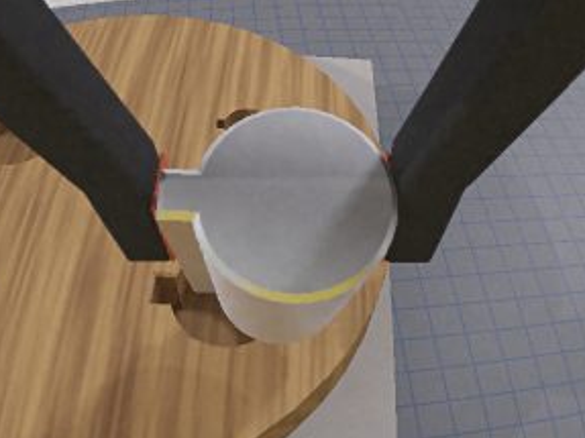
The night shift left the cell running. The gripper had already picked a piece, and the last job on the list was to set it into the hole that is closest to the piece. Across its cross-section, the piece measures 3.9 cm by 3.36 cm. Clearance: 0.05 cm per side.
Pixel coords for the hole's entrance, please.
[227, 292]

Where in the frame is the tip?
[280, 280]

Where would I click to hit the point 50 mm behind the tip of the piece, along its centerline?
[291, 223]

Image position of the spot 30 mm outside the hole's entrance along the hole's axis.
[223, 231]

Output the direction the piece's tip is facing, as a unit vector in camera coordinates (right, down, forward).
[-0.01, 0.25, 0.97]

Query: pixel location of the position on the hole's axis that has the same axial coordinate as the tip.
[224, 254]

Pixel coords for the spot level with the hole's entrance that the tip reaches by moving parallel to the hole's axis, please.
[278, 317]

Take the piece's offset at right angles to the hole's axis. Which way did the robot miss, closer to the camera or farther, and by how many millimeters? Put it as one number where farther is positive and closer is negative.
-8.5 mm

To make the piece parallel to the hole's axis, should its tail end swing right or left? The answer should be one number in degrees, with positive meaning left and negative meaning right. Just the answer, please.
0

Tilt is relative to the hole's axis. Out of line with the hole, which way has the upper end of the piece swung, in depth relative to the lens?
Toward the lens

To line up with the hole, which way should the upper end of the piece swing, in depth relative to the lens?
Away from the lens
